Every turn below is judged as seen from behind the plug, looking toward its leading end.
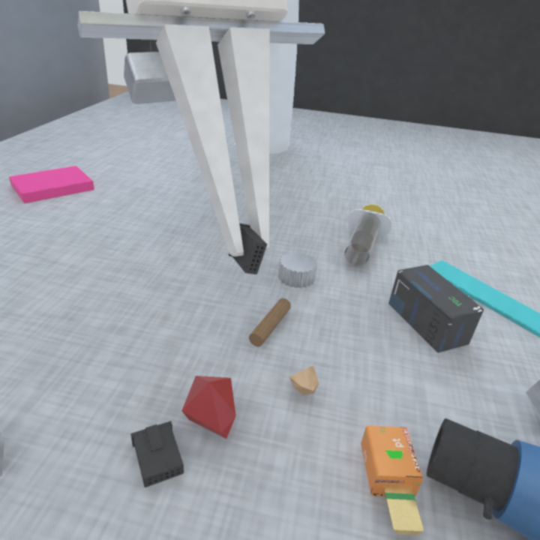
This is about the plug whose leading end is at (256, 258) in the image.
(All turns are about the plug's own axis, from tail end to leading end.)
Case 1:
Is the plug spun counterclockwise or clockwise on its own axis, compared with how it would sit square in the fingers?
counterclockwise
